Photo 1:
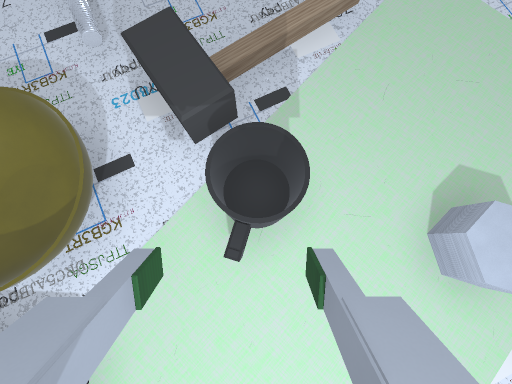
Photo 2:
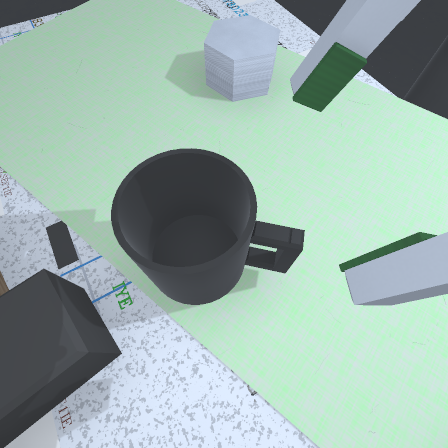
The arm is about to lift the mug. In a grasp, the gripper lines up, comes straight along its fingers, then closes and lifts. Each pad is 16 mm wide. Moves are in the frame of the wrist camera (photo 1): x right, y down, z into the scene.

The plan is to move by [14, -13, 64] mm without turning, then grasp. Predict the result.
It's held firmly, and lifts cleanly.

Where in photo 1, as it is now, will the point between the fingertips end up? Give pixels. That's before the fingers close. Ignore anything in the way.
[259, 220]

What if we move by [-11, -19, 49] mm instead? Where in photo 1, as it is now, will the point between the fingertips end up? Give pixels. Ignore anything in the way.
[225, 214]

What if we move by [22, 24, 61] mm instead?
[269, 268]

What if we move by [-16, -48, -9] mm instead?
[197, 164]

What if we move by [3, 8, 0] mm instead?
[240, 277]
